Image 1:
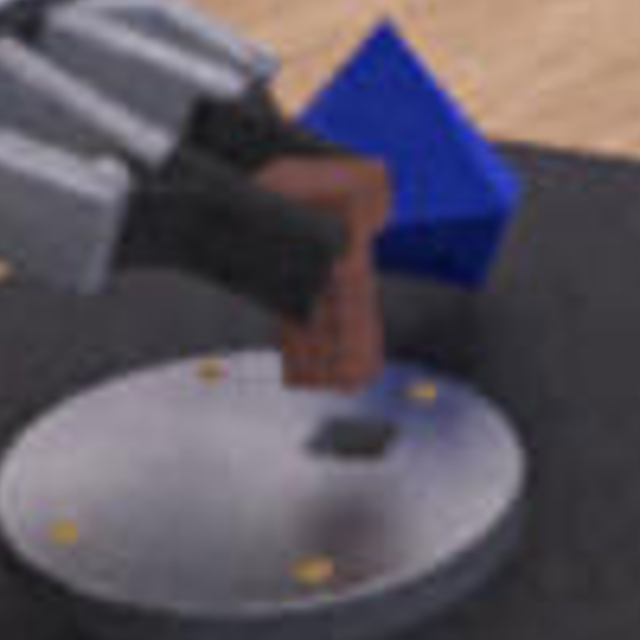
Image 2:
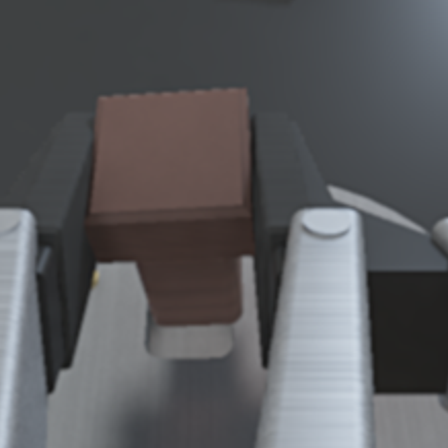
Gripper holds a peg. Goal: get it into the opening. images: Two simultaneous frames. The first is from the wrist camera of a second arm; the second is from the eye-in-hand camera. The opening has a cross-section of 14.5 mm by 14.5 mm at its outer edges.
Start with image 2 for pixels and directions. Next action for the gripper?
Tilt the peg's back end 4° right and 4° farther from the camera, pivoting on its leading end. Shift the peg 1.8 mm left and 1.7 mm farther from the camera. Then push it straight in.
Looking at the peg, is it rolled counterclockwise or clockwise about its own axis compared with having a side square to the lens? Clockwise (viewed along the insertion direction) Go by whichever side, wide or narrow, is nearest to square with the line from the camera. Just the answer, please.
clockwise
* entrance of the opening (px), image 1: [351, 438]
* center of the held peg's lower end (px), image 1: [333, 375]
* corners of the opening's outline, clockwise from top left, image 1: [324, 415], [405, 423], [380, 463], [296, 454]
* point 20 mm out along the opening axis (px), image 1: [342, 330]
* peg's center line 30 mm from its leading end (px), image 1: [312, 199]
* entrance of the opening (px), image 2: [189, 317]
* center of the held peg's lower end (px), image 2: [198, 283]
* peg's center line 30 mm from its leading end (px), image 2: [173, 169]
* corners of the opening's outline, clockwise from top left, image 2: [148, 279], [231, 278], [233, 357], [143, 358]
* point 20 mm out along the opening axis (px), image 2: [183, 248]
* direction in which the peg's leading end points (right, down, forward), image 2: [0.09, 0.65, 0.75]
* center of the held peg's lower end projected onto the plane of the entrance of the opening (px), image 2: [200, 325]
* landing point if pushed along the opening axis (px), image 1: [339, 443]
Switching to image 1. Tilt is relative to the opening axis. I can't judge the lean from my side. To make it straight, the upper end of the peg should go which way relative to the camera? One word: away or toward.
toward
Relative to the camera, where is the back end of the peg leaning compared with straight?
Away from the camera
